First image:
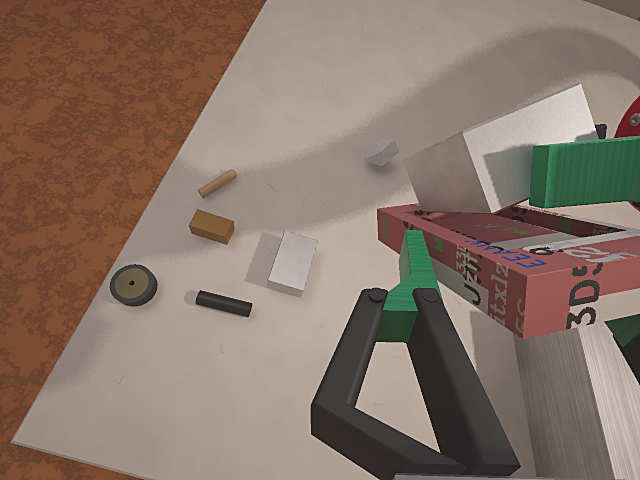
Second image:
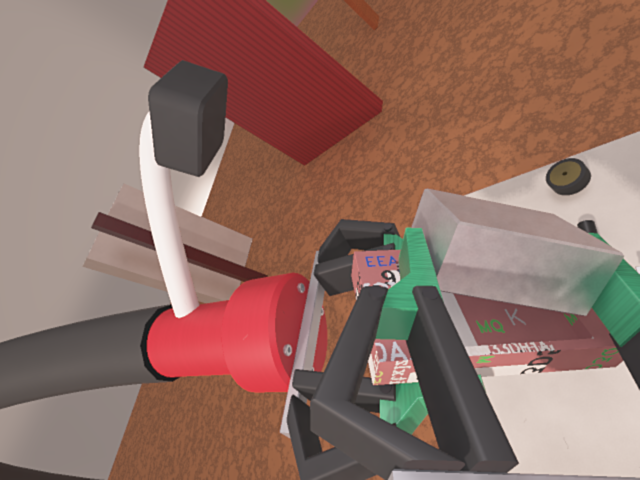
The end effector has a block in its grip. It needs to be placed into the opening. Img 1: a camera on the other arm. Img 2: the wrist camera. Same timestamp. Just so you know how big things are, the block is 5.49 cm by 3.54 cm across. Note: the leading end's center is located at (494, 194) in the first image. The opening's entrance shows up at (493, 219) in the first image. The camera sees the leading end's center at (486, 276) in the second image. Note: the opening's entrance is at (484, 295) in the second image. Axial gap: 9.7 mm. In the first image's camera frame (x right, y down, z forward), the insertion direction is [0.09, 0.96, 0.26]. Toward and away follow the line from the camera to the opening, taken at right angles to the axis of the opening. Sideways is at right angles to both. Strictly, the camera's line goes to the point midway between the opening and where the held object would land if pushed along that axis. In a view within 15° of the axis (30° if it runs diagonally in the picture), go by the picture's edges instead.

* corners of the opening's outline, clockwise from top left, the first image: (404, 212), (488, 201), (627, 230), (502, 250)
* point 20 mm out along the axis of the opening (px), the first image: (496, 164)
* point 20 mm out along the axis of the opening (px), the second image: (503, 260)
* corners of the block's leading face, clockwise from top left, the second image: (408, 244), (526, 266), (581, 315), (432, 290)
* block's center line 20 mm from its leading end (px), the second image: (508, 229)
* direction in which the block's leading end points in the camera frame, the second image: [-0.20, 0.89, 0.41]
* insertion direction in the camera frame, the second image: [-0.02, 0.75, 0.66]
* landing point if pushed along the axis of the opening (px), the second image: (477, 292)
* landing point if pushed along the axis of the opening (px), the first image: (493, 221)

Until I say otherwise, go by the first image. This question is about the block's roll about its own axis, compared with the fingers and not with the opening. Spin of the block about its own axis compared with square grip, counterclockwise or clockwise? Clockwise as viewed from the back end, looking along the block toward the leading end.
counterclockwise

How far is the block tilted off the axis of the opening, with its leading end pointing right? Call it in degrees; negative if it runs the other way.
19.7

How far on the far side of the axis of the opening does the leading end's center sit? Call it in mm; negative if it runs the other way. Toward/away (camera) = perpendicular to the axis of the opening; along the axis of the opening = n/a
-3

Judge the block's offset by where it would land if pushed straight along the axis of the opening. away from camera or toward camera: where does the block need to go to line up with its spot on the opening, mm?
away from camera, 3 mm

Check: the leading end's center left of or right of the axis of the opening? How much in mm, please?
0 mm

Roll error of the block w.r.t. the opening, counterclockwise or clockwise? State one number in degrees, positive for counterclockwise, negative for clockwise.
-6.1

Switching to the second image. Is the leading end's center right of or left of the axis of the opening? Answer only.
left

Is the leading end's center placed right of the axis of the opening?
no
